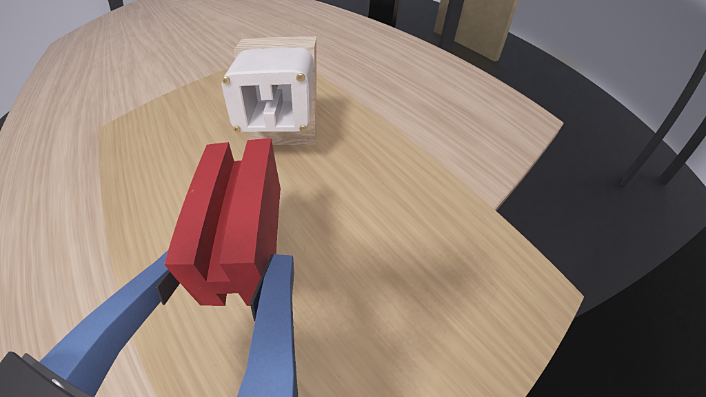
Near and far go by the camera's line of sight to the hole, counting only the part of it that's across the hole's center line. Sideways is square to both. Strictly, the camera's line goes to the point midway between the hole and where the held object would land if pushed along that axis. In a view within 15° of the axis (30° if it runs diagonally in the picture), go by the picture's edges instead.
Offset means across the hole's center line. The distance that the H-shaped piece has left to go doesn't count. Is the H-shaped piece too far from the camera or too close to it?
Too close to the camera, by 7.4 mm.
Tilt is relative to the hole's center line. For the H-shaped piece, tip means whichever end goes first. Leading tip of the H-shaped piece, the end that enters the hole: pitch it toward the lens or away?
Toward the lens
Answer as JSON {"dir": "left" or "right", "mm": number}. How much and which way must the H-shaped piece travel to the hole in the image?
{"dir": "right", "mm": 2.6}
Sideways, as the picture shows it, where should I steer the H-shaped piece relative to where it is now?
Further right
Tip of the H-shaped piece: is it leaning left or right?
Left.
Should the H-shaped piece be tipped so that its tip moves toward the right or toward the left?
Its tip should move toward the right.
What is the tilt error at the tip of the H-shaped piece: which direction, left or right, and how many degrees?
Left, 2°
